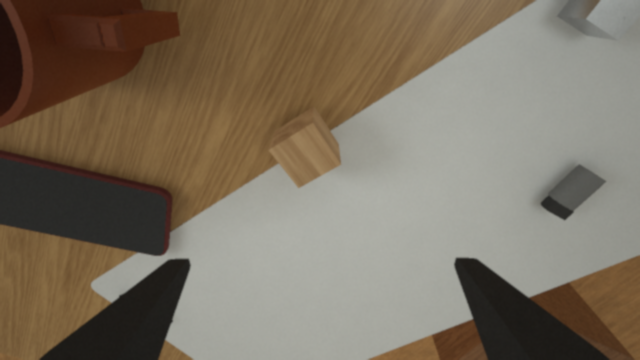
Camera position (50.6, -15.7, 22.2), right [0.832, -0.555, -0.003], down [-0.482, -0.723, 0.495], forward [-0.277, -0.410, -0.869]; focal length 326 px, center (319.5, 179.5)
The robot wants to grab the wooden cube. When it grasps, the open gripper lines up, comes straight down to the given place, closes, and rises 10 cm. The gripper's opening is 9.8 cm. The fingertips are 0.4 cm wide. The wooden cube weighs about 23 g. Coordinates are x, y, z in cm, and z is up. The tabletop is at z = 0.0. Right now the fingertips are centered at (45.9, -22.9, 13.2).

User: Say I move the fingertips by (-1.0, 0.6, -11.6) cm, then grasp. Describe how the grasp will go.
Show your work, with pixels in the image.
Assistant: Open fingertips: (232, 141) and (376, 140)
Their height above the table: 1.6 cm
Way in: clear.
The fingers overlap it by 1.8 cm from their tips.
Width at the pads: 4.3 cm
Once gripped, the pads press on it about 10° from head-on.
Weight: about 23 g
Center of mass: (306, 146), 0.5 cm horizontally from the middle of where it's gripped
The pads can hold that.
Answer: It's held firmly, and lifts cleanly.
